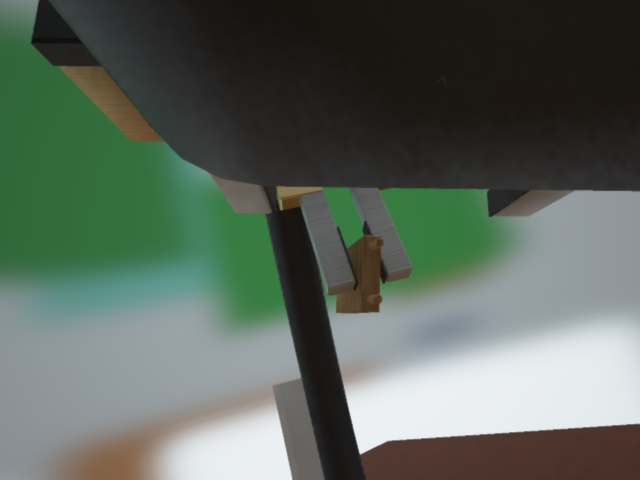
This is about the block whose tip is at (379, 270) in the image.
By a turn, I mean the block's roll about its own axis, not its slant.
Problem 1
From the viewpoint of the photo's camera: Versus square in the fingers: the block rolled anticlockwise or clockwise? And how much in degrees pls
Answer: Clockwise, 17 degrees
